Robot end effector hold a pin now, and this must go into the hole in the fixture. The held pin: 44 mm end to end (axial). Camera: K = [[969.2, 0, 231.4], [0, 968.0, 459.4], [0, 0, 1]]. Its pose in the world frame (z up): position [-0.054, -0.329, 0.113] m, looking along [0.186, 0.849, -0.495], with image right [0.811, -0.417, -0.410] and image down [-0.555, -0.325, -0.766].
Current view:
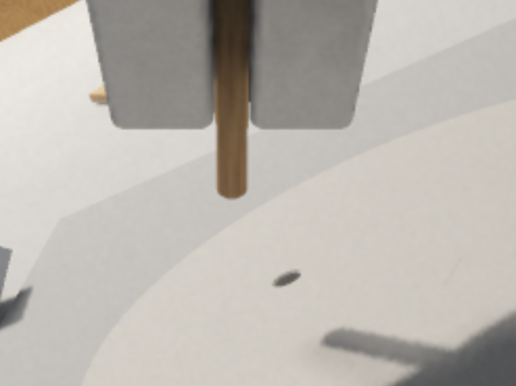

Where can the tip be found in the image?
(231, 193)
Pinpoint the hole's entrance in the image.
(287, 278)
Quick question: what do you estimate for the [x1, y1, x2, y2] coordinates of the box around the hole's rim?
[274, 270, 300, 286]
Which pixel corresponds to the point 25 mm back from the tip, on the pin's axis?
(231, 20)
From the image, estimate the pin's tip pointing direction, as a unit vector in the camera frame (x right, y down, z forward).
[0.00, 0.64, 0.77]
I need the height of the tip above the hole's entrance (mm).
20.1 mm
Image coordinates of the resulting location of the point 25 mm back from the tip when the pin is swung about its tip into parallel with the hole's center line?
(153, 19)
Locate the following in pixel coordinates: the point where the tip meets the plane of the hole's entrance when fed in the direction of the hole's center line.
(285, 311)
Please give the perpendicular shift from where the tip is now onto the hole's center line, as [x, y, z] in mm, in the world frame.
[6.4, 10.5, 0.0]
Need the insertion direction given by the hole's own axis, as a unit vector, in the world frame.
[0.00, 0.00, -1.00]
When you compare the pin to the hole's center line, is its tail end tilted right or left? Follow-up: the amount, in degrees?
right, 20.6°
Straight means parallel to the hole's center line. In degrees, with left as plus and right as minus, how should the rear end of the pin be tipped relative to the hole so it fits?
+20.6°
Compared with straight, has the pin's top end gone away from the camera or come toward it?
Toward
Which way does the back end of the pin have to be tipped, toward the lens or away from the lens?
Away from the lens
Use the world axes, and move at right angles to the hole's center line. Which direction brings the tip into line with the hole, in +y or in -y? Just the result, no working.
+y
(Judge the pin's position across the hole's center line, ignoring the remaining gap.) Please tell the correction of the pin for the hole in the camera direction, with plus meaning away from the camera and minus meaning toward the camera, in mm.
+12.1 mm
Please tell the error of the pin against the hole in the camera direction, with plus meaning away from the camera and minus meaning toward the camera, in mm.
-12.1 mm
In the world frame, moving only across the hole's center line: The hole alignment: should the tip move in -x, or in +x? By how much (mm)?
+x, 6.4 mm
